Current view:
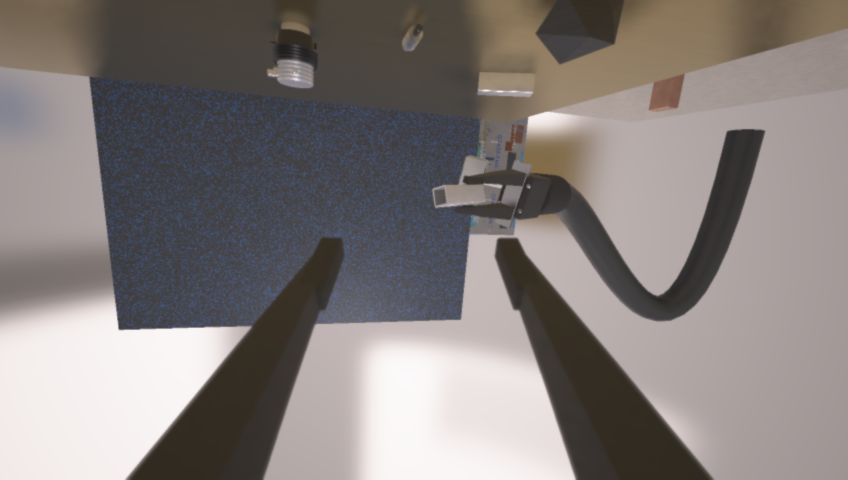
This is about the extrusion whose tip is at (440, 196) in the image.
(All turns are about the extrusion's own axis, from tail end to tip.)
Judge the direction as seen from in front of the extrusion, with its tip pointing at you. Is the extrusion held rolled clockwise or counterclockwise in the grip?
Counterclockwise
